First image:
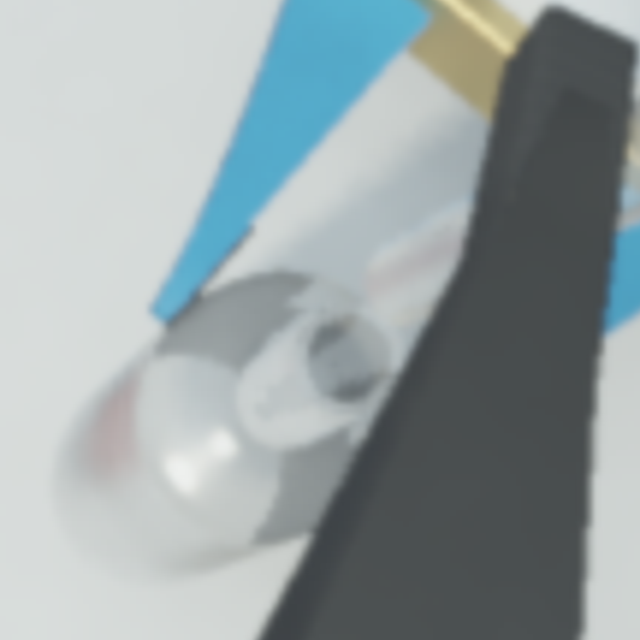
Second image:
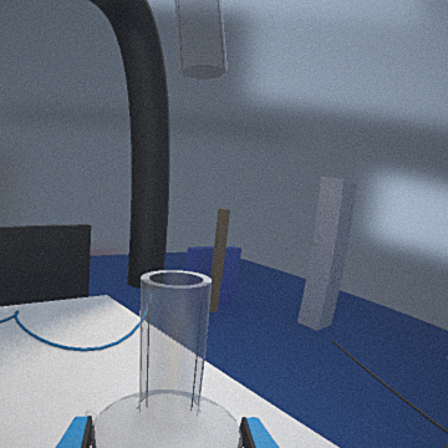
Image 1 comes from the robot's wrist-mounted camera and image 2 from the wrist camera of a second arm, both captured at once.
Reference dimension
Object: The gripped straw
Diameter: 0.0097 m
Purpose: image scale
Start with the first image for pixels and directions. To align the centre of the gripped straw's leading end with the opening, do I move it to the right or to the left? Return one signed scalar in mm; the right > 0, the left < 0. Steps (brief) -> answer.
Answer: Tip at (409, 281), opening at (349, 358)
Gap along the axis ≈ 42.2 mm
Pushed straight in, it lands at (310, 347)
Its miss has a component of 40.1 px to the left
Scale that way ≈ 7.89 px/mm
Offset = 40.1 / 7.89 = 5.1 mm
Answer: +5.1
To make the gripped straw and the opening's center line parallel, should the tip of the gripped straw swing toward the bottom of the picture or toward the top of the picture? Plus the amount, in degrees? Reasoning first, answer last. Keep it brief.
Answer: Tip at (409, 281)
50 mm back along its center line: (582, 189)
If it were straight, that would be at (571, 173)
The difference has a component of 14.3 px toward the bottom of the picture
At about 10.85 px/mm, that's 14.3 / 10.85 = 1.3 mm
Its rear end leans asin(1.3 / 50) = 1° that way, so its tip points toward the top of the picture
Answer: 1° down
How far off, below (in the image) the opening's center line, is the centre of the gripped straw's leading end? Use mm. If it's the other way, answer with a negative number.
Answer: -0.9
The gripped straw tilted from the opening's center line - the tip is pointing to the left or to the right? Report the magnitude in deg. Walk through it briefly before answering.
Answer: Tip at (409, 281)
50 mm back along its center line: (582, 189)
If it were straight, that would be at (571, 173)
The difference has a component of 12.6 px to the right
At about 10.46 px/mm, that's 12.6 / 10.46 = 1.2 mm
Its rear end leans asin(1.2 / 50) = 1° that way, so its tip points to the left
Answer: 1° left
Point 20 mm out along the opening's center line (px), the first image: (394, 330)
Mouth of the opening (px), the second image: (176, 278)
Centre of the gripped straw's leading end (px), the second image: (203, 72)
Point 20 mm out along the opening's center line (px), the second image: (179, 176)
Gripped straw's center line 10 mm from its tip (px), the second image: (200, 30)
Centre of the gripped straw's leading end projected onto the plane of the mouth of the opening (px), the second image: (198, 276)
